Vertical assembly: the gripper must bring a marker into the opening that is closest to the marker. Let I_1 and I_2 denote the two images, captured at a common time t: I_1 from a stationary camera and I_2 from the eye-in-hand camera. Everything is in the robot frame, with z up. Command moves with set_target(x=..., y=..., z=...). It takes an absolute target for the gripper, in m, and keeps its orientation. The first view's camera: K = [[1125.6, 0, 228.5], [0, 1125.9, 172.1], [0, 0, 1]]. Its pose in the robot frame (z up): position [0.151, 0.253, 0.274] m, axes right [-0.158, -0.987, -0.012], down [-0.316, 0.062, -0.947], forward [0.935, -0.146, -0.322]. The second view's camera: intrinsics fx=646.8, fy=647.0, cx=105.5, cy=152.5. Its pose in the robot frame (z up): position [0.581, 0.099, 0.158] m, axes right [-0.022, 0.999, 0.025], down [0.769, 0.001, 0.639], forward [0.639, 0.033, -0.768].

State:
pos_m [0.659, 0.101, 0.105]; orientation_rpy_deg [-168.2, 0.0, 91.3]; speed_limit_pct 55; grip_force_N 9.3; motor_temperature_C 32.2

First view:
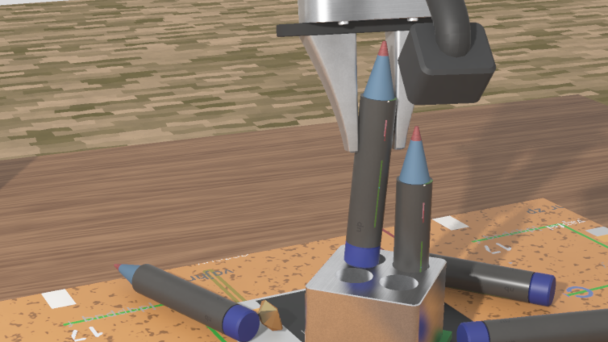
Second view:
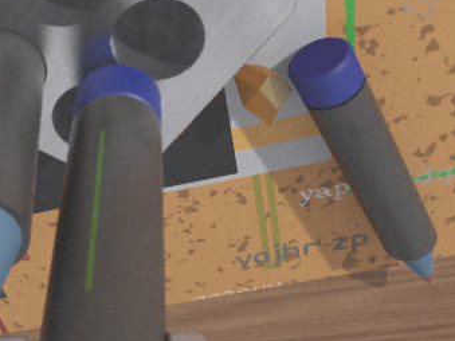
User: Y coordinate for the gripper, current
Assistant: 0.101 m
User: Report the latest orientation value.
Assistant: [-168.2, 0.0, 91.3]
